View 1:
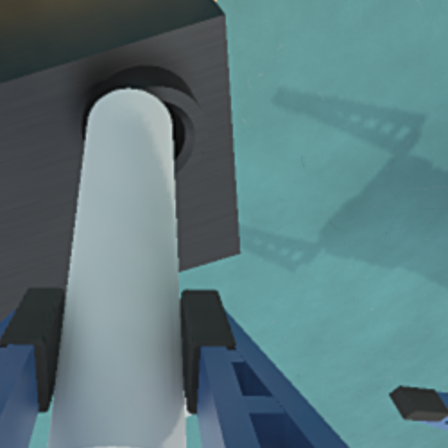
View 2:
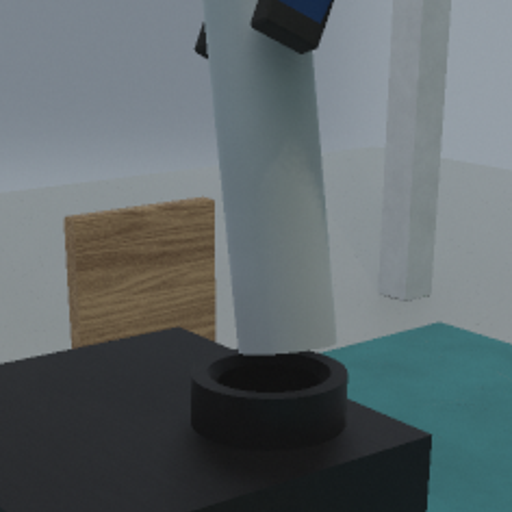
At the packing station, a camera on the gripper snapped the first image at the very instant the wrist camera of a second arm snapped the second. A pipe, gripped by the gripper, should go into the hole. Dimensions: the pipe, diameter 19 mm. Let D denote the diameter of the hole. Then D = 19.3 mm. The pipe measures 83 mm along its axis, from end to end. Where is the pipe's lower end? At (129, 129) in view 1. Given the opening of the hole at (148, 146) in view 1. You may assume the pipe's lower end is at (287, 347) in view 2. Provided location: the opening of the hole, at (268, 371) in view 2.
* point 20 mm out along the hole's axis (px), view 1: (169, 198)
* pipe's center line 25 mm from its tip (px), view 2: (275, 214)
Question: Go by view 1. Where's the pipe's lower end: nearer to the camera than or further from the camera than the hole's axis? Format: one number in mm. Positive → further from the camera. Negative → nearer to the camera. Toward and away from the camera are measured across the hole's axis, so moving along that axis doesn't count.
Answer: -7.8
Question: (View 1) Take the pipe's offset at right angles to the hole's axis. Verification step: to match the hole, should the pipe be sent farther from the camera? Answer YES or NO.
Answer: YES
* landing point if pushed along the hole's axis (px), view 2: (287, 358)
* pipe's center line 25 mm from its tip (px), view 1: (127, 200)
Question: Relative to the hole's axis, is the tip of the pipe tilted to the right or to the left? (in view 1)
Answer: right
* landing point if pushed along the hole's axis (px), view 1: (127, 123)
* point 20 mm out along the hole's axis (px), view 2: (270, 265)
